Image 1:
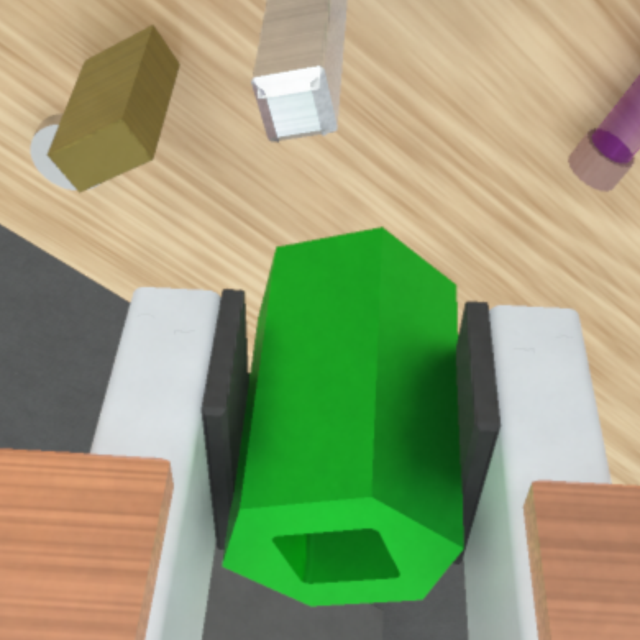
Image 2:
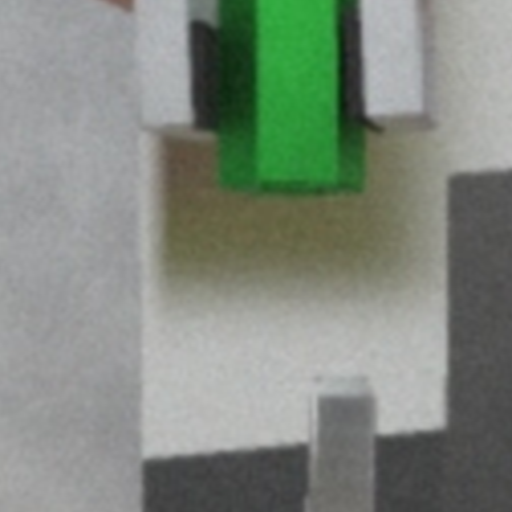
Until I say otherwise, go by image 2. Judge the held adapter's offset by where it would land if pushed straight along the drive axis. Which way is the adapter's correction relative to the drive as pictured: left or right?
Right
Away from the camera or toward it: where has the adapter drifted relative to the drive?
Away from it
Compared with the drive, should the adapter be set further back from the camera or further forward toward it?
Further forward
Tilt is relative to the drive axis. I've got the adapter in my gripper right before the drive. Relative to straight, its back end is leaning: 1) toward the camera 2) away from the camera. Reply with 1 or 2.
2
